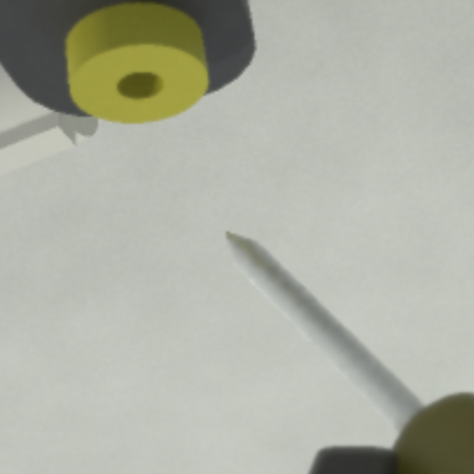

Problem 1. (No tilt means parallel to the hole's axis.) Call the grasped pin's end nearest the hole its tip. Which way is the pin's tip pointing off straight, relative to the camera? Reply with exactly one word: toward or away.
away
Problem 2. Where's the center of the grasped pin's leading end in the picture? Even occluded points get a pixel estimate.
(227, 233)
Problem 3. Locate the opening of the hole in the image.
(140, 85)
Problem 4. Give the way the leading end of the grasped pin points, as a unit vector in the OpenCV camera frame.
[-0.61, -0.38, 0.69]
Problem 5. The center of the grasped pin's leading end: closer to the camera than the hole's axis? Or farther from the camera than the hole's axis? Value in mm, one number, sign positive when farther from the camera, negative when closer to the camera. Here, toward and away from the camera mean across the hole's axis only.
-2.1
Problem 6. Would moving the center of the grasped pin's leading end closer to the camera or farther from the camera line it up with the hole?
farther
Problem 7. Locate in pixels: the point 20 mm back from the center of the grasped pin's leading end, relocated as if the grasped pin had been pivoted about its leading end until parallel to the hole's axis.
(255, 422)
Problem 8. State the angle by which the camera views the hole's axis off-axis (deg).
53.7
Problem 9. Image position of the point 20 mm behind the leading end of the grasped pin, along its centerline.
(323, 330)
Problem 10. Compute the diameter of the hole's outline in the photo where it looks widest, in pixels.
47
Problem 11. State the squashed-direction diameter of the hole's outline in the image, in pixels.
27
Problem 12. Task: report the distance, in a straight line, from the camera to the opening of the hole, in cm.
14.8 cm
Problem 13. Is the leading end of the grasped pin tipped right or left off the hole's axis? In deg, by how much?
19.3 deg left
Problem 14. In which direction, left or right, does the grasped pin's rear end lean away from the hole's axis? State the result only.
right
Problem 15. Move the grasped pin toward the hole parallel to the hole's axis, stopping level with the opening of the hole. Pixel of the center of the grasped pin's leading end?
(201, 66)
